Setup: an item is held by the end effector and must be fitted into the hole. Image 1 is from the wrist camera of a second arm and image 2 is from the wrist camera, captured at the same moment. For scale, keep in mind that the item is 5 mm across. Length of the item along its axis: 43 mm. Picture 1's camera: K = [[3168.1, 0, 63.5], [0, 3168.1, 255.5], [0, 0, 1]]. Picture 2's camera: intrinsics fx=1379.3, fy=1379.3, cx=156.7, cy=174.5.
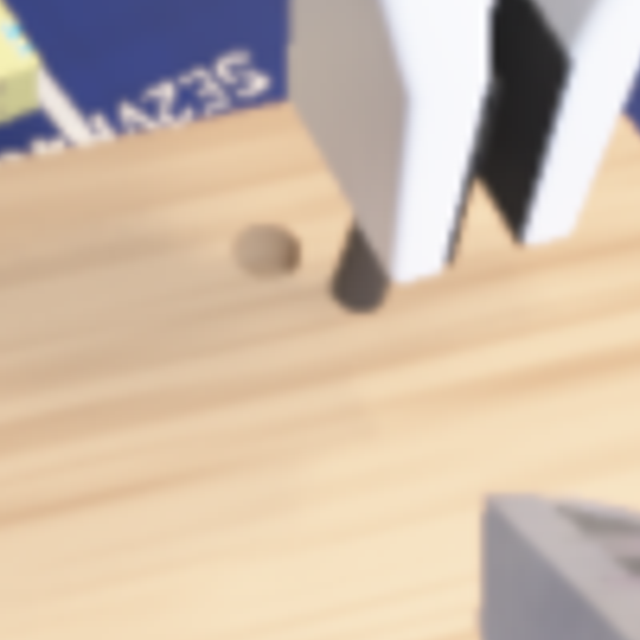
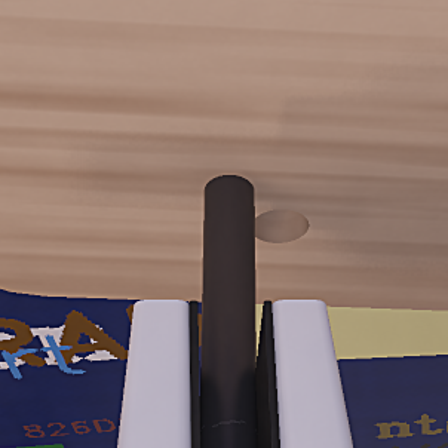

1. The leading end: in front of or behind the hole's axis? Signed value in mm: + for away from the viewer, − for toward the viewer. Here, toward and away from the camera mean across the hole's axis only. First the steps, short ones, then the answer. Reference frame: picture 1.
Picture 1: leading end at [357, 289], hole at [267, 250]
Picture 2: leading end at [229, 191], hole at [279, 226]
Let g be the gap along the axis, d the offset away from picture 1's camera, and s the offset to the right in picture 1
s ≈ 8.2 mm
In picture 1 it looks -1.9 mm out along the axis: 0.62 g + 0.78 d - 0.02 s = -1.9
In picture 2 it looks -4.7 mm across the axis (right is positive): -0.64 d - 0.77 s = -4.7
Solving: g = 0.4 mm, d = -2.5 mm
Answer: -2.5
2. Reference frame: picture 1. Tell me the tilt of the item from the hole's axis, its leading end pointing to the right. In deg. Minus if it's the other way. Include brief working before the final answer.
Leading end at [357, 289]
10 mm back along its center line: [382, 222]
If it were straight, that would be at [373, 216]
The difference has a component of 9.2 px to the right
At about 12.19 px/mm, that's 9.2 / 12.19 = 0.8 mm
Its back end leans asin(0.8 / 10) = 5° that way, so its leading end points to the left
Answer: -5
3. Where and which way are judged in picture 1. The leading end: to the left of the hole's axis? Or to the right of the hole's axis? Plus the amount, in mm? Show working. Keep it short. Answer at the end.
Leading end at [357, 289], hole at [267, 250]
Gap along the axis ≈ 0.4 mm
Pushed straight in, it lands at [357, 292]
Its miss has a component of 96.7 px to the right
Scale that way ≈ 11.75 px/mm
Offset = 96.7 / 11.75 = 8.2 mm
Answer: right, 8.2 mm
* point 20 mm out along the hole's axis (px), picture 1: [294, 98]
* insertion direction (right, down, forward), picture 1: [-0.06, 0.61, 0.79]
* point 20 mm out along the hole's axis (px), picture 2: [290, 400]
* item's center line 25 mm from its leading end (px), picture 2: [228, 408]
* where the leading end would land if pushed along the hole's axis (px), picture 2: [229, 188]
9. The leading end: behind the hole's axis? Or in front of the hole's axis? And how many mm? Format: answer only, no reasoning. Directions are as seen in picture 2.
in front, 7.1 mm
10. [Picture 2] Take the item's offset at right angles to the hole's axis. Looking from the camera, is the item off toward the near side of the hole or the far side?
Near side
